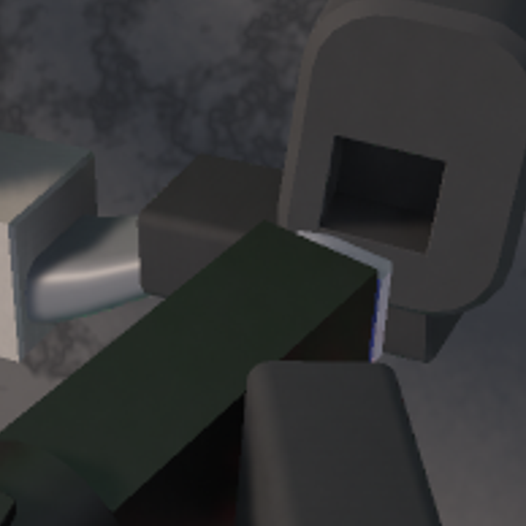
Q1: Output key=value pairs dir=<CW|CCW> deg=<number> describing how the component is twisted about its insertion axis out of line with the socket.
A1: dir=CCW deg=3.1
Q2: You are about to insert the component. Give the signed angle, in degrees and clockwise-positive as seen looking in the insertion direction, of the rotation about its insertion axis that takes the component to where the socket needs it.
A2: +3.1°
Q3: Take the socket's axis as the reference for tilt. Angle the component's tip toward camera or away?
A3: away
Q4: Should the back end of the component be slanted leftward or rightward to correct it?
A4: It should be slanted rightward.
